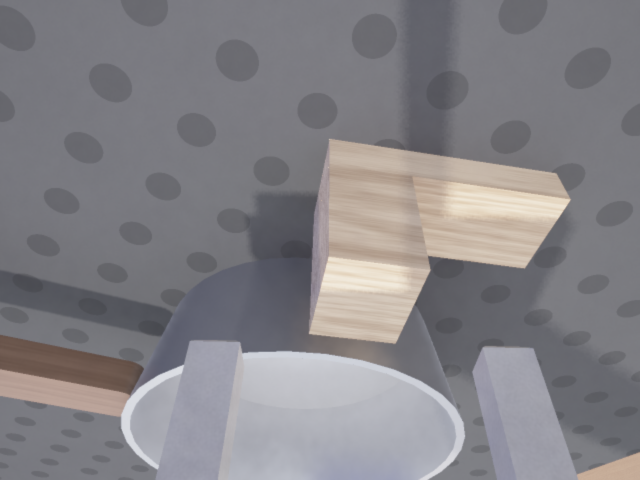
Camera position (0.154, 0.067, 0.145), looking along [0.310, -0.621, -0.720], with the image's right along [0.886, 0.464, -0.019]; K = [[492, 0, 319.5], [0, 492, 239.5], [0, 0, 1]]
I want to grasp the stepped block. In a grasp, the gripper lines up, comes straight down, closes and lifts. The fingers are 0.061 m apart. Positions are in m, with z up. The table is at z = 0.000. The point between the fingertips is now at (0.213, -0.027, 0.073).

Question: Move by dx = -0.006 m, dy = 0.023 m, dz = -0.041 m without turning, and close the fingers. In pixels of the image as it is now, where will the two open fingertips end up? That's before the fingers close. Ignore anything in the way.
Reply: (270, 184) and (482, 188)

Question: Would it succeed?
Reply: No
